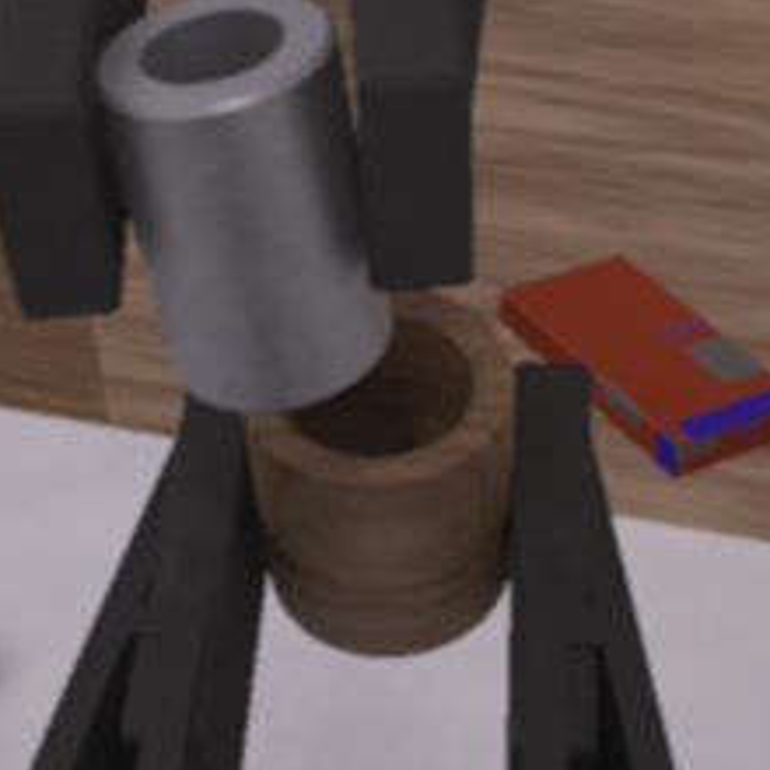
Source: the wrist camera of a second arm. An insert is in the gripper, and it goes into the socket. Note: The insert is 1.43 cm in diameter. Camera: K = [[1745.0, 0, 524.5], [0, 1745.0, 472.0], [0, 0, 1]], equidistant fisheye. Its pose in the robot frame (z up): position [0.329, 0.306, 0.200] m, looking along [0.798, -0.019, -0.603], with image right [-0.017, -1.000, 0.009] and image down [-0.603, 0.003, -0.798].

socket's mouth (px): [376, 376]
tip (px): [281, 337]
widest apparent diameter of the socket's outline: 196 px
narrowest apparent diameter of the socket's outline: 142 px
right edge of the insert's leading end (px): [391, 317]
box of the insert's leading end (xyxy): [173, 270, 391, 411]
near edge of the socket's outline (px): [385, 449]
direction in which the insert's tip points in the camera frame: [0.10, 0.72, 0.68]
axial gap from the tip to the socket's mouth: 15 mm
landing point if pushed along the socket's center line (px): [301, 489]
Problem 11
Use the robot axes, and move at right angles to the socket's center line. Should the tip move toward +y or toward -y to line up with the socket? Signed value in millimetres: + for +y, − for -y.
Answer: -5
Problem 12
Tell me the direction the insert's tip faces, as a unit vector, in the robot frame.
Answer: [0.11, -0.11, -0.99]
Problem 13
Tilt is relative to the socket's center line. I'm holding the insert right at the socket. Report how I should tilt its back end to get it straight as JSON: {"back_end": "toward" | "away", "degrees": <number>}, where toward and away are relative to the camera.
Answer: {"back_end": "toward", "degrees": 7}
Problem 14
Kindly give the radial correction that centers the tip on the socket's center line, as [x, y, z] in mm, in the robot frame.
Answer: [10.7, -4.9, 2.4]
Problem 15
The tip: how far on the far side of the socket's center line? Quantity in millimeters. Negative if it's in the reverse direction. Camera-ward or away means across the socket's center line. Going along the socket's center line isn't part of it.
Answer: -10
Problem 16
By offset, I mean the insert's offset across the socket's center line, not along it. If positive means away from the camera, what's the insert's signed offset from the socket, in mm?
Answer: -10 mm
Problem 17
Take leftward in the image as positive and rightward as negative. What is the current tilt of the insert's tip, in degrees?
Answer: -6°
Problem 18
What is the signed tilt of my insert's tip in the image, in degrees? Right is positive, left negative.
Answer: 6°
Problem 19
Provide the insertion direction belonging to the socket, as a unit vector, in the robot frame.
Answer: [0.22, 0.00, -0.98]
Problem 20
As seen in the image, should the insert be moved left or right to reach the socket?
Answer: Right
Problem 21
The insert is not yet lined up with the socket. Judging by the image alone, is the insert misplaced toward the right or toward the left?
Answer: Toward the left
